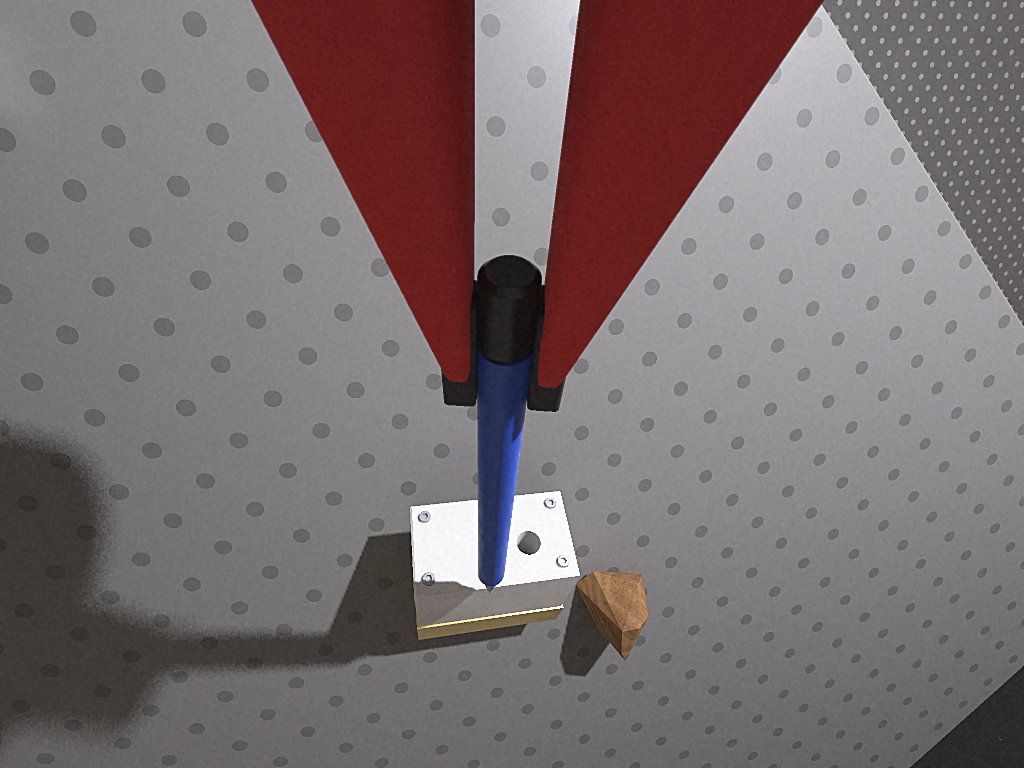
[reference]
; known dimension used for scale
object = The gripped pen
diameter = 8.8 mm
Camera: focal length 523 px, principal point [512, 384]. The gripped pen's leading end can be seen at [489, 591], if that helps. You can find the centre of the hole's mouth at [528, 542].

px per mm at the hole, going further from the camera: 2.5
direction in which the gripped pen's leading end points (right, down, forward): [-0.05, 0.61, 0.79]
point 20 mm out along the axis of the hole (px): [535, 521]
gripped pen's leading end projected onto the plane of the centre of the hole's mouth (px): [489, 592]
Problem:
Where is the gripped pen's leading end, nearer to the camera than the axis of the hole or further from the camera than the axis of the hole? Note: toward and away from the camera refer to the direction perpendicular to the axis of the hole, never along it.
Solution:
nearer
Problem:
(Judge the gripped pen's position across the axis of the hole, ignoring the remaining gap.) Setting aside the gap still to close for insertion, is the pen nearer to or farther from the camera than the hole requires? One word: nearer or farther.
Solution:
nearer
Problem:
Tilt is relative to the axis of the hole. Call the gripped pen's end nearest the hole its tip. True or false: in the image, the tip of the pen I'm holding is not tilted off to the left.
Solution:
True
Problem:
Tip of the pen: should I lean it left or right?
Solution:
Left.
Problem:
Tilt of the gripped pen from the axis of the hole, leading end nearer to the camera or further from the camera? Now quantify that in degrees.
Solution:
further, 1 degree
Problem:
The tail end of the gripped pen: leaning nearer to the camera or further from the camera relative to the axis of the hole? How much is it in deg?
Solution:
nearer, 1 degree
